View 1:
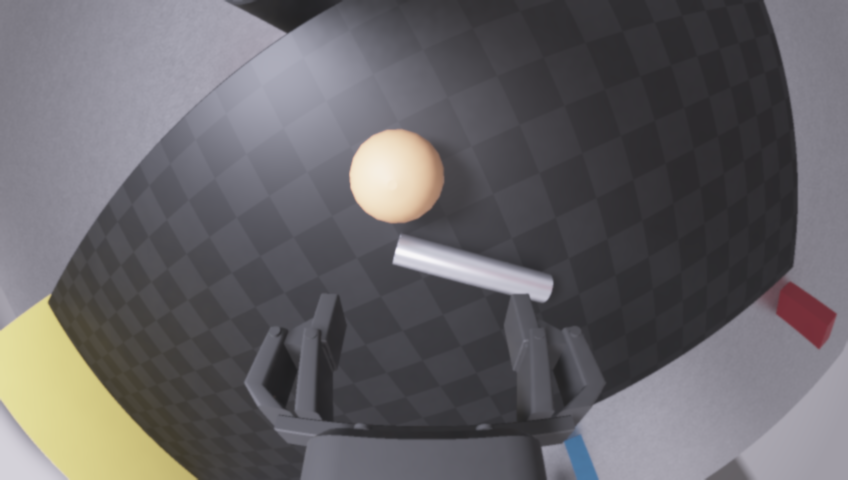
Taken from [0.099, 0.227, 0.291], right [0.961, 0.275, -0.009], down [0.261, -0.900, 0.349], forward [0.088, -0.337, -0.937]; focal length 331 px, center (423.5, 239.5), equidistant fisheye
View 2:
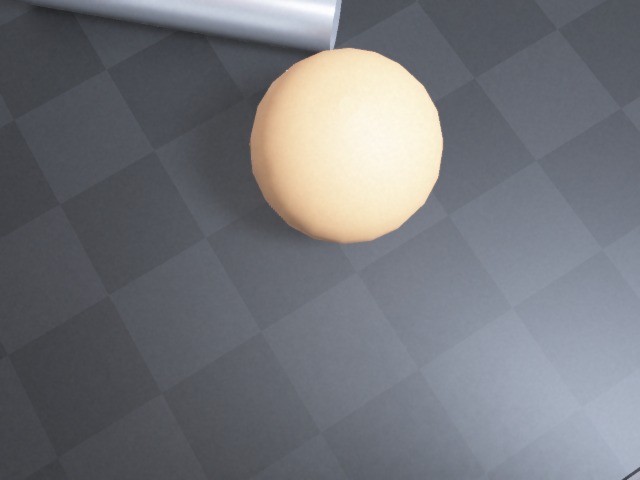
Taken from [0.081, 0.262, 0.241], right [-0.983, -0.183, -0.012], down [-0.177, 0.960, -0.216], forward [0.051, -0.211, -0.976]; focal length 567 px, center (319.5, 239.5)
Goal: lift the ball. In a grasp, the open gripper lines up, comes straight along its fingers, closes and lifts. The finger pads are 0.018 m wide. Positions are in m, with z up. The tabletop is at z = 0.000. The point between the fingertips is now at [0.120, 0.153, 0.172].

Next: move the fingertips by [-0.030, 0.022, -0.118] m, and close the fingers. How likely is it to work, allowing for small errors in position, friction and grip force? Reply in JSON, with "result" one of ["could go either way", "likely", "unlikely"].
{"result": "could go either way"}

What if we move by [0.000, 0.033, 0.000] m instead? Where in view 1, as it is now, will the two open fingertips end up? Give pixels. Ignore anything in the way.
[357, 241] and [537, 240]

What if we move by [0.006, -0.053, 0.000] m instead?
[340, 392] and [476, 394]

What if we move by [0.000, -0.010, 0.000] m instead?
[340, 327] and [498, 327]

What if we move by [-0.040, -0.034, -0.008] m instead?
[265, 332] and [399, 339]
